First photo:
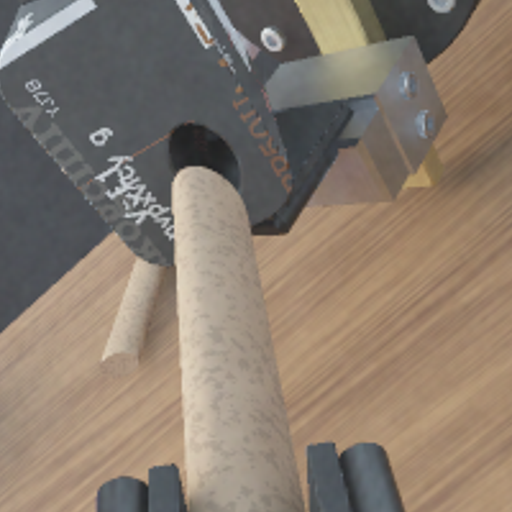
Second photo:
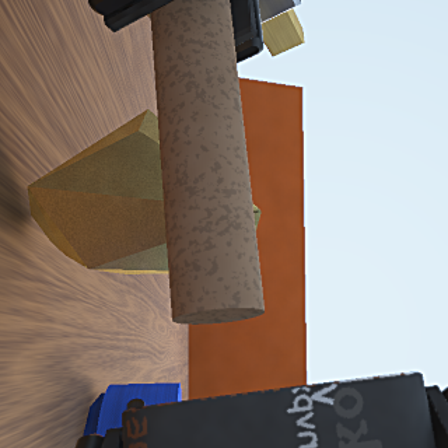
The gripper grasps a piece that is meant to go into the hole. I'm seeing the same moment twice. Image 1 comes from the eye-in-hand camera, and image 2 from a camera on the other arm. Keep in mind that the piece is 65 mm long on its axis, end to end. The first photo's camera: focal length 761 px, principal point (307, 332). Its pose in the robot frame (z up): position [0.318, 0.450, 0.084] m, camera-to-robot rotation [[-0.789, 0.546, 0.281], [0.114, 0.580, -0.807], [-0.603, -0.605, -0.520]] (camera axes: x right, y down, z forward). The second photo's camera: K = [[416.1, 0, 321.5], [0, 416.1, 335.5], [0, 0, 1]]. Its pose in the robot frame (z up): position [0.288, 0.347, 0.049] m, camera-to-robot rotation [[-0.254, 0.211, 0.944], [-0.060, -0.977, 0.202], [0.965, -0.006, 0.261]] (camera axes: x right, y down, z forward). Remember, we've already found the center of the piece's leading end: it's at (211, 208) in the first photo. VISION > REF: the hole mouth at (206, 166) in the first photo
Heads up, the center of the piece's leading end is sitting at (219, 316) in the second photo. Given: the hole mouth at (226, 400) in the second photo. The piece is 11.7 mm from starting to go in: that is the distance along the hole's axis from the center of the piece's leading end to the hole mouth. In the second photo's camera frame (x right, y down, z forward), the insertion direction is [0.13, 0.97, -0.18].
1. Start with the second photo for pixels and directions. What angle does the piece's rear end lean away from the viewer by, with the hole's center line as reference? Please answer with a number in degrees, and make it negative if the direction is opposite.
0
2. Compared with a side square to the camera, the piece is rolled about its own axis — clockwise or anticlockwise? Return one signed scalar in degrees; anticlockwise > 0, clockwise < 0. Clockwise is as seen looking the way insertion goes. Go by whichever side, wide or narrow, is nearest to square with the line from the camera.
-7
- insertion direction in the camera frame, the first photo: [-0.16, -0.62, 0.76]
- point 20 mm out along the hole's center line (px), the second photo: (213, 260)
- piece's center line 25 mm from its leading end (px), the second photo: (204, 156)
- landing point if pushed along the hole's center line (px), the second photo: (227, 400)
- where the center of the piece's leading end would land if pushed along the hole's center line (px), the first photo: (205, 165)
